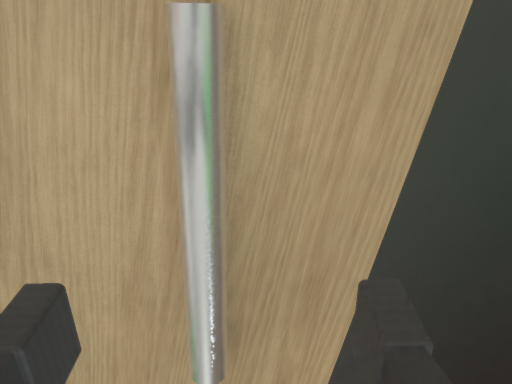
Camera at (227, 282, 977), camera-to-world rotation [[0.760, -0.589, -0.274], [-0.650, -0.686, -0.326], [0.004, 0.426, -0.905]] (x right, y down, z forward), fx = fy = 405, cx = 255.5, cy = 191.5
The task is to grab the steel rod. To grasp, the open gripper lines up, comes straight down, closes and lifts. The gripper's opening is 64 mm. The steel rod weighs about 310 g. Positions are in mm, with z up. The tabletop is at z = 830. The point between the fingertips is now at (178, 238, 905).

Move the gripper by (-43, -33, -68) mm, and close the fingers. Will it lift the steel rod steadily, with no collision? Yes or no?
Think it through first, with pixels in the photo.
Open fingertips: (132, 302) and (279, 300)
Their height above the table: 8 mm
Way in: clear.
The fingers overlap it by 10 mm from their tips.
Width at the pads: 18 mm
Once gripped, the pads press on it head-on.
Weight: about 310 g
Center of mass: (203, 225), 39 mm horizontally from the middle of where it's gripped
The pads can hold that.
Answer: Yes

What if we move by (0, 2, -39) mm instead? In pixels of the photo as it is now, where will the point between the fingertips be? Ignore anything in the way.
(220, 225)

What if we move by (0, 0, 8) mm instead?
(211, 341)

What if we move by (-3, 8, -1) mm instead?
(182, 300)

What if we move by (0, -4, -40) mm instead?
(233, 236)

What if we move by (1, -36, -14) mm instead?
(305, 352)

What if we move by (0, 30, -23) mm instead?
(143, 185)

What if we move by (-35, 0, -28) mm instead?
(140, 308)
